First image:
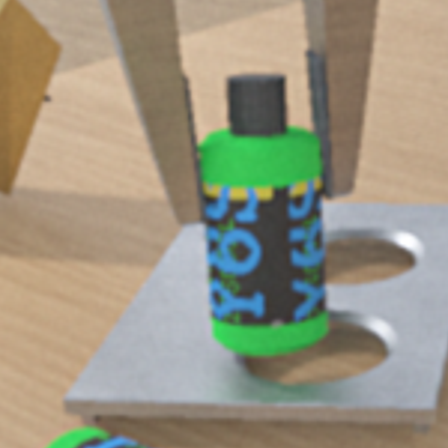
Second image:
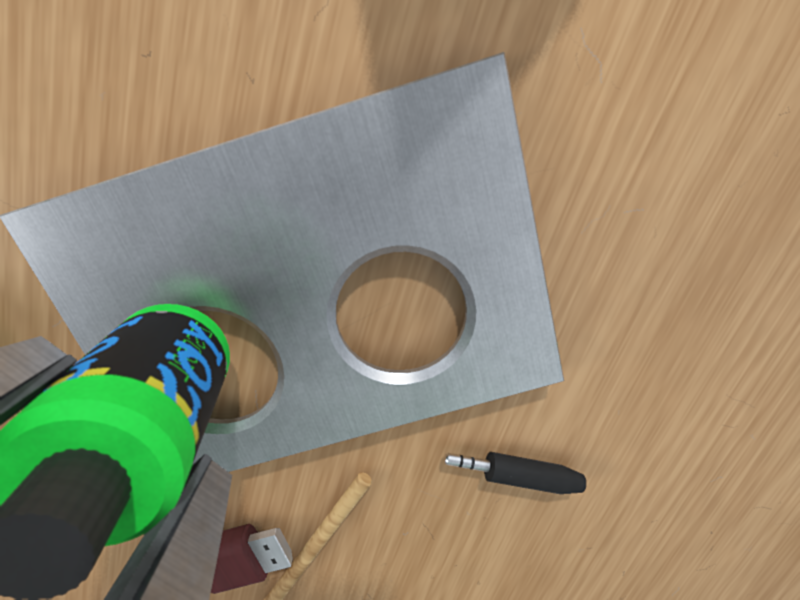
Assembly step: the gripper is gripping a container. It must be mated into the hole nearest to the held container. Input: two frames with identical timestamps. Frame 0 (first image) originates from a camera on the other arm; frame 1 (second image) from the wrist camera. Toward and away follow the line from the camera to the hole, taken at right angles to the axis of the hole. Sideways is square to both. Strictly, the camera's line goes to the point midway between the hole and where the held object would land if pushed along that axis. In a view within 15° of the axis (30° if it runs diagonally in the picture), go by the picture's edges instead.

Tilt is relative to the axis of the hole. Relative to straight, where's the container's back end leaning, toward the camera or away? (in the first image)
It's leaning away from the camera.

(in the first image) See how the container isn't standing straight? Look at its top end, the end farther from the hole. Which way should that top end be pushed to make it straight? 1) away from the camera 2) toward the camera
2

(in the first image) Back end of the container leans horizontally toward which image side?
Right

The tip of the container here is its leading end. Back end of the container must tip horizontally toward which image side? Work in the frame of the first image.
Left

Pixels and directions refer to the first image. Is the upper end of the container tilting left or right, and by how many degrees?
Right, 2.3 degrees

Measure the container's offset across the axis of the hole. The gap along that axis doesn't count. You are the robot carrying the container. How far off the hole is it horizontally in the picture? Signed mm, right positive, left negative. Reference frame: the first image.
-10.0 mm

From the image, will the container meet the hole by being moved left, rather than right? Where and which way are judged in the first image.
No

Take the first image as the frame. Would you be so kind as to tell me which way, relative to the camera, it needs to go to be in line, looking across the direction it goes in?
Away from the camera

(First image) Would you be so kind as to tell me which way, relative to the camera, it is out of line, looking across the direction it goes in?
Toward the camera
